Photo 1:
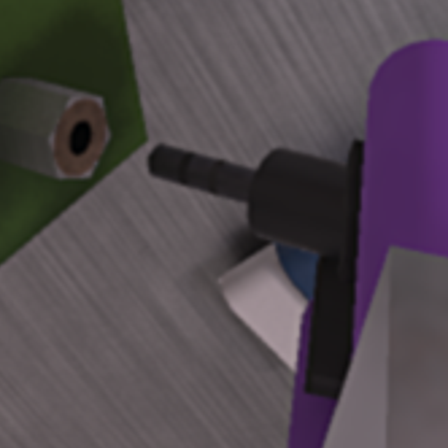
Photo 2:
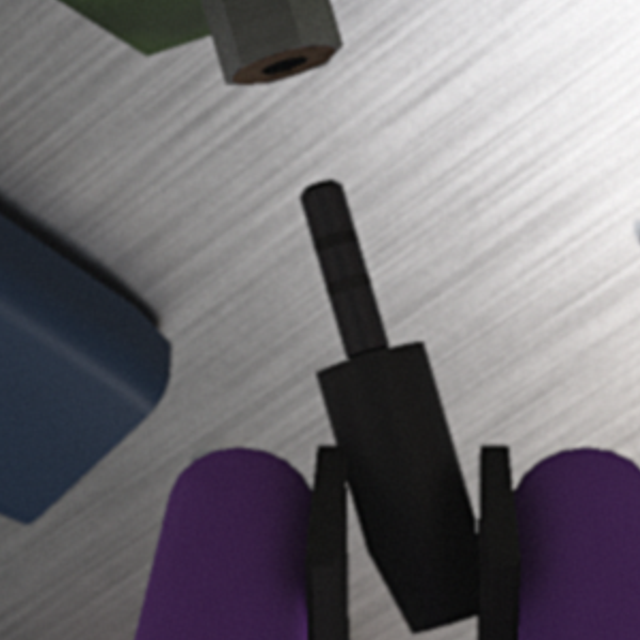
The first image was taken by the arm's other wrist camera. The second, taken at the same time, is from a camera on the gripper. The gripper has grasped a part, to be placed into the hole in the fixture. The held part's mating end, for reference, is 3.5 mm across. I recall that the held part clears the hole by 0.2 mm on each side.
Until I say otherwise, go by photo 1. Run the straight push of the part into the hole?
Yes. It's lined up and straight, so push it straight in.
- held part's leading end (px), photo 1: (154, 159)
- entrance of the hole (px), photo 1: (80, 137)
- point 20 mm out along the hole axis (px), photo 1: (240, 183)
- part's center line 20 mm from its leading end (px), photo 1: (328, 207)
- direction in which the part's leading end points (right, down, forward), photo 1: [-0.89, -0.15, 0.44]
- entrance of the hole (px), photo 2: (284, 65)
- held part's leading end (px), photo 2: (319, 184)
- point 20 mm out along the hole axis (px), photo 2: (355, 311)
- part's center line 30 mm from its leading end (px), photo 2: (428, 558)
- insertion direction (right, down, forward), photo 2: [-0.28, -0.96, 0.06]
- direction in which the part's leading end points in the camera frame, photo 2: [-0.28, -0.96, 0.06]
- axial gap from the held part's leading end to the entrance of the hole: 10 mm
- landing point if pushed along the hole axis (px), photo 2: (284, 65)
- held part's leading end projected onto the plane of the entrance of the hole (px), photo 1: (80, 137)
